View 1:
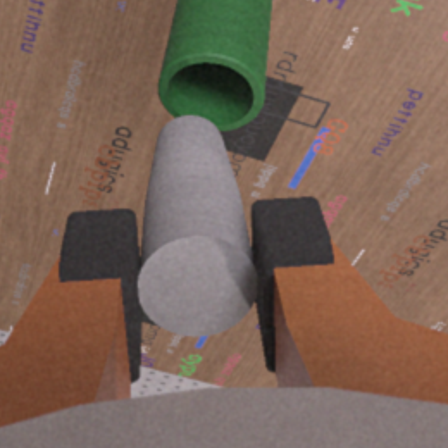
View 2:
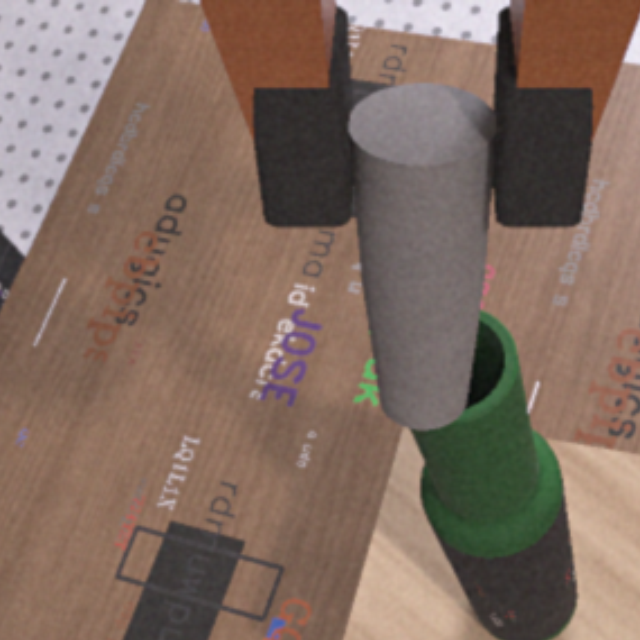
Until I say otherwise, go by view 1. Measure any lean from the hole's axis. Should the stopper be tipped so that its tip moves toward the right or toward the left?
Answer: Its tip should move toward the right.
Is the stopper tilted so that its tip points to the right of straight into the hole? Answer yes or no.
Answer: no
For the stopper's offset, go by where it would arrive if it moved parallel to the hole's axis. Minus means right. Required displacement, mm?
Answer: -2.0 mm
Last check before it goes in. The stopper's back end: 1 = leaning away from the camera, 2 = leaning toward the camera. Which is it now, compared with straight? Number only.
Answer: 2
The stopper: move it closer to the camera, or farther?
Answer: Closer
